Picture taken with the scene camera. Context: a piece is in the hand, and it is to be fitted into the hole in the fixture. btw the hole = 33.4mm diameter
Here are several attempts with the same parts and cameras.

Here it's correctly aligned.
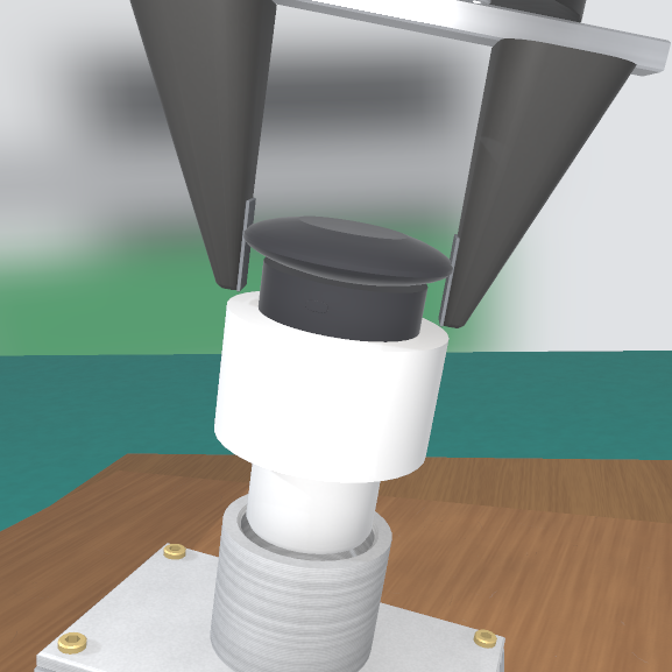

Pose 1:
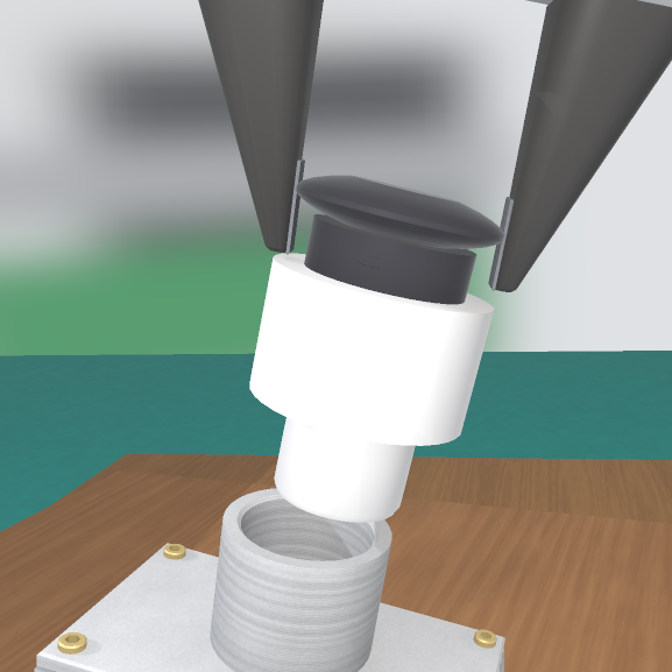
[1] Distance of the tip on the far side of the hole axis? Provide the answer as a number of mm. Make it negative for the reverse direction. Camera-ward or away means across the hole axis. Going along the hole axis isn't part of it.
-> -2.4
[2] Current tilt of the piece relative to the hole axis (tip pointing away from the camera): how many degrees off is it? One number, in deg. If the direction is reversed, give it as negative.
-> -2
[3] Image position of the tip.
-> (337, 494)
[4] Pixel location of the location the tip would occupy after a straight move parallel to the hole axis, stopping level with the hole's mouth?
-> (330, 532)
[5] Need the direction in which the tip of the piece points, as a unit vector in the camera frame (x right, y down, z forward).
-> [-0.23, 0.93, 0.28]

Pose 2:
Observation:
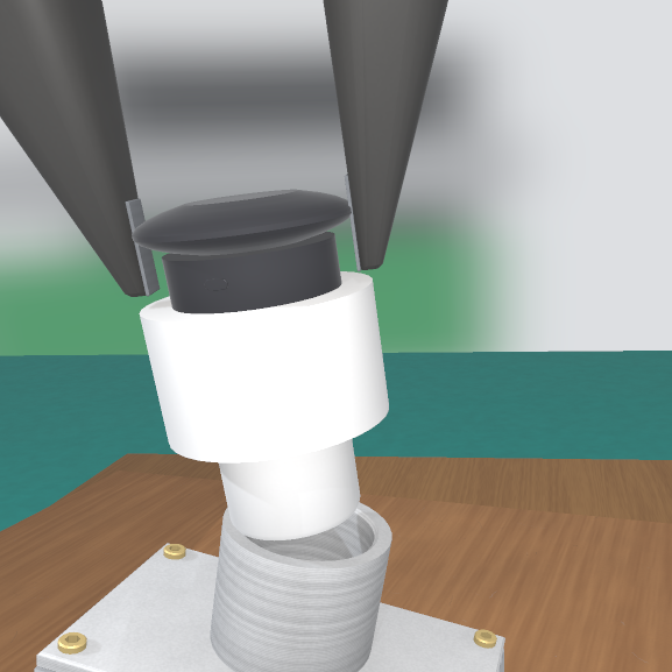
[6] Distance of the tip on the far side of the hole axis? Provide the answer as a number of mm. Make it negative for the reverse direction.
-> -5.1
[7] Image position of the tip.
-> (296, 510)
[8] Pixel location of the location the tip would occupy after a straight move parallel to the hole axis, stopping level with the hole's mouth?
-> (293, 532)
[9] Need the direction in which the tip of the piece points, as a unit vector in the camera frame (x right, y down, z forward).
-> [0.11, 0.94, 0.33]

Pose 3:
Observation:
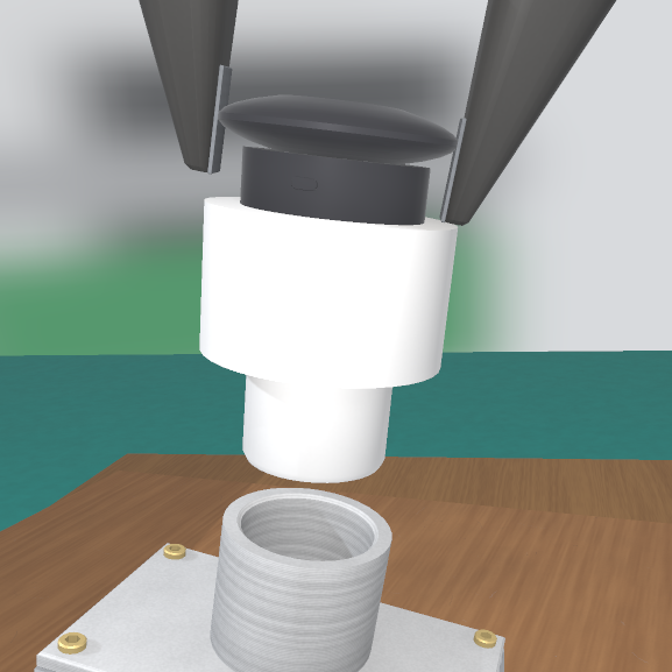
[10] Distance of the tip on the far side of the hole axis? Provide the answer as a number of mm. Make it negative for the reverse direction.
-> -15.6
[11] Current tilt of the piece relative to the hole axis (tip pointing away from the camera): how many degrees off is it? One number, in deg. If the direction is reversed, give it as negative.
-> -2
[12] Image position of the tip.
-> (314, 456)
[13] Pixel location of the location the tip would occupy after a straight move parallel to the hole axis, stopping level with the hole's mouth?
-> (299, 554)
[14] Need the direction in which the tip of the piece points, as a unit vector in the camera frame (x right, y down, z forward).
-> [-0.11, 0.95, 0.30]

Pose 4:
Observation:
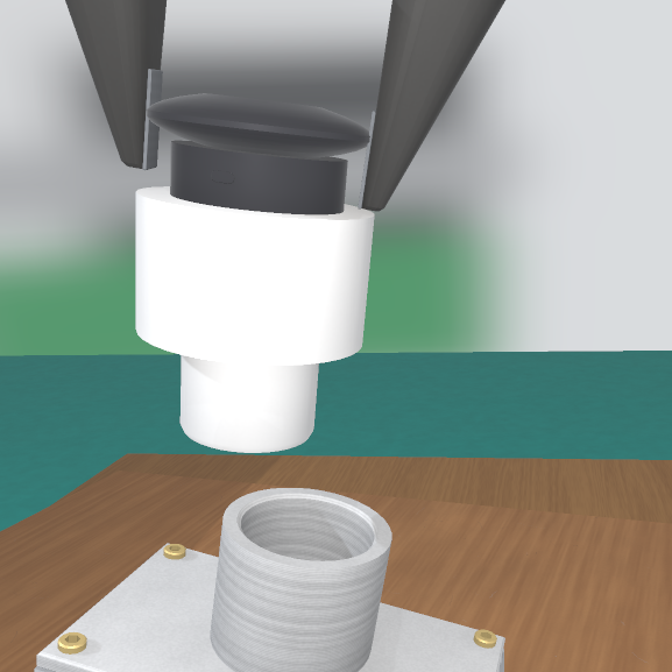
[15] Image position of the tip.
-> (247, 429)
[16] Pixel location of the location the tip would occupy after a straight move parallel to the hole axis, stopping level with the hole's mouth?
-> (237, 513)
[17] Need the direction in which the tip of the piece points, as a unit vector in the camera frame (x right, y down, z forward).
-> [-0.11, 0.94, 0.33]

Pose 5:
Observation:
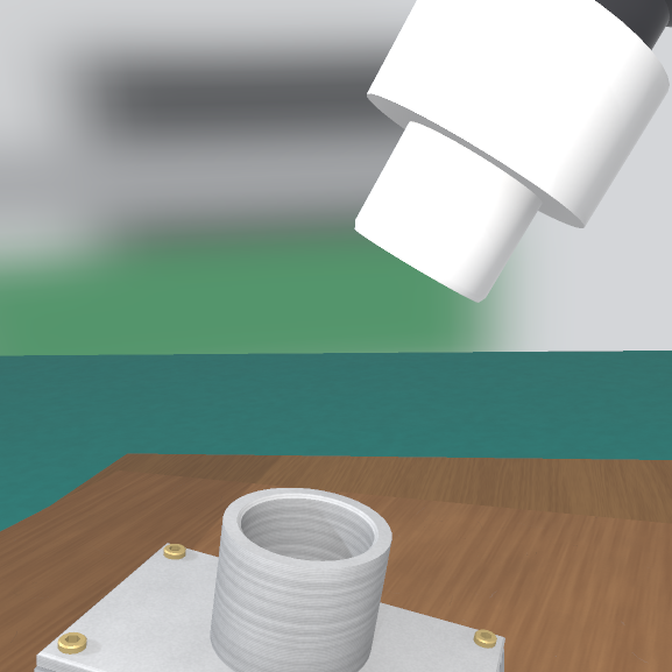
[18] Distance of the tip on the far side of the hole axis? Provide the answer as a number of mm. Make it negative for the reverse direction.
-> -13.8
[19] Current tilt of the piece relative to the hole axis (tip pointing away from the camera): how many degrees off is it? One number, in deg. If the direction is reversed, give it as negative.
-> -5
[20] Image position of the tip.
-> (417, 265)
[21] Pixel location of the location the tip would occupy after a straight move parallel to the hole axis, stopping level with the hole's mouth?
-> (364, 560)
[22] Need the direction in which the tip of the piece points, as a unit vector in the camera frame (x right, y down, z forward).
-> [-0.50, 0.84, 0.20]

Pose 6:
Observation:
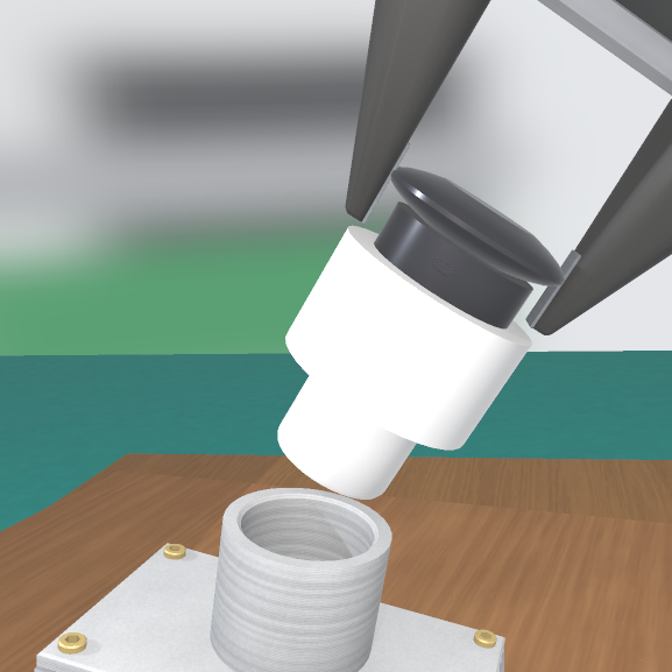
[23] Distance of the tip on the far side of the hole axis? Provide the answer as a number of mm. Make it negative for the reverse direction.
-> 7.7
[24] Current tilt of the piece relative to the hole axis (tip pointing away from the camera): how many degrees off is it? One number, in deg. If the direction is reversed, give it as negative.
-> 1
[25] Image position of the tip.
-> (330, 462)
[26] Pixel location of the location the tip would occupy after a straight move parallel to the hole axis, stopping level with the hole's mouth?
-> (322, 512)
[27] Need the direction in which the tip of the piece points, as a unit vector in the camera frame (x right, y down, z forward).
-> [-0.52, 0.80, 0.29]

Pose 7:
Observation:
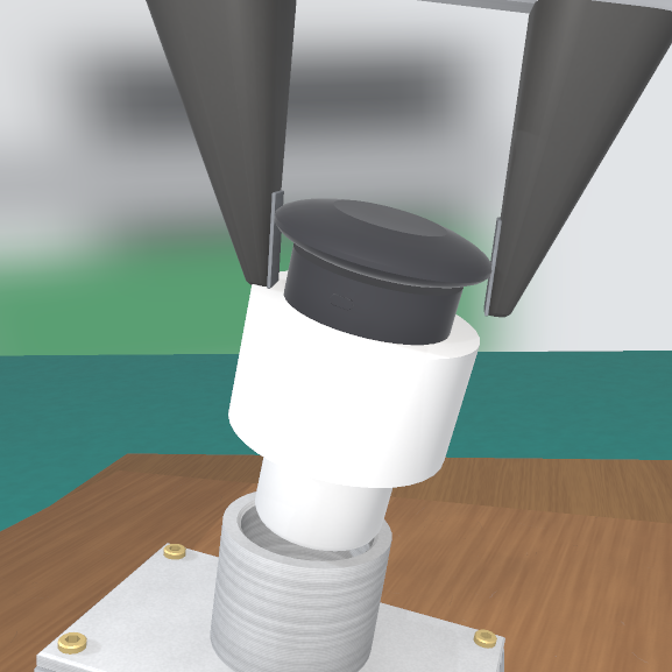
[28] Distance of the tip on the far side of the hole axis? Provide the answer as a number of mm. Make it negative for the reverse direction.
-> -4.3
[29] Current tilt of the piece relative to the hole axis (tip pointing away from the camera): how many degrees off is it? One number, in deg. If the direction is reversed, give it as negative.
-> 5
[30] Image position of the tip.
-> (318, 515)
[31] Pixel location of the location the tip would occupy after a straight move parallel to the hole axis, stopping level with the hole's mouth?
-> (315, 533)
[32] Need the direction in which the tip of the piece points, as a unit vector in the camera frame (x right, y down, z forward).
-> [-0.25, 0.88, 0.39]
